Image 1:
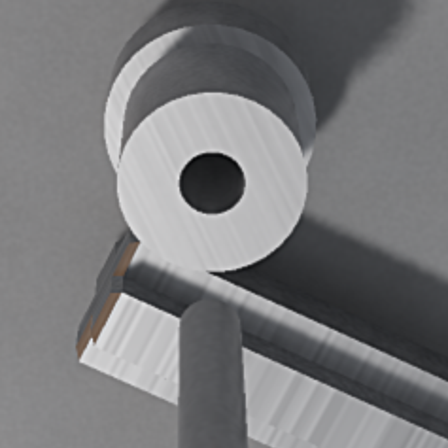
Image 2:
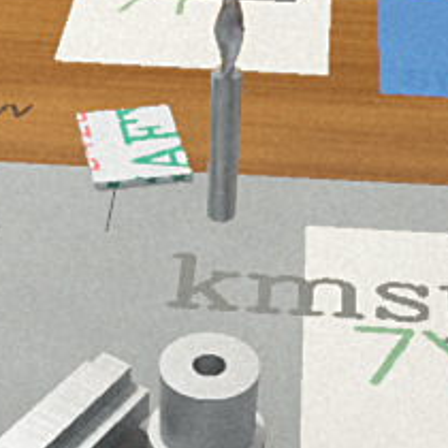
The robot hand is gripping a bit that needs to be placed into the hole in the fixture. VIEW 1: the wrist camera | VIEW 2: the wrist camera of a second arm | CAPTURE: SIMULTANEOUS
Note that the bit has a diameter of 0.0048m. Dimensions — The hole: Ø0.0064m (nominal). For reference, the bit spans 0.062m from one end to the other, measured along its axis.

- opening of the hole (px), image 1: (212, 183)
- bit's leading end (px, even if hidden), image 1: (209, 325)
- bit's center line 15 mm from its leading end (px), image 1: (212, 418)
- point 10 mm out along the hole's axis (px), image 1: (213, 222)
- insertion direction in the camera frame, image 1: [0.00, -0.23, 0.97]
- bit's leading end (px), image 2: (221, 216)
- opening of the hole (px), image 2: (209, 365)
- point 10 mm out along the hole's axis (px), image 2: (211, 323)
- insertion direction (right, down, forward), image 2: [0.02, 0.76, 0.66]
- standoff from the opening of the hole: 3.3 cm
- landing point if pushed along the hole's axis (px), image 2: (214, 363)
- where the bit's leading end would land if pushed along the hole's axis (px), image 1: (206, 174)

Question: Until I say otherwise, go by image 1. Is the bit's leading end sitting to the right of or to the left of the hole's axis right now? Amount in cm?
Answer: left, 0.1 cm

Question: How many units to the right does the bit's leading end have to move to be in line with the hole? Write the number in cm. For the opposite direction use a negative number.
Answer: 0.1

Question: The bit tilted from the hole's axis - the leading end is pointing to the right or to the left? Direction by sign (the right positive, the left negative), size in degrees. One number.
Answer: 0

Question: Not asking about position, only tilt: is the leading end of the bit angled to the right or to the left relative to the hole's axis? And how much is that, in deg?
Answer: 0 degrees

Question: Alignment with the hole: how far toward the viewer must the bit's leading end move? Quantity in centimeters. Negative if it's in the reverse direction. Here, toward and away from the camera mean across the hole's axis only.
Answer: -0.1

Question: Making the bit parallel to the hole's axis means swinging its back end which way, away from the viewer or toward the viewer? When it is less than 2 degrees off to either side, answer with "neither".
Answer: neither
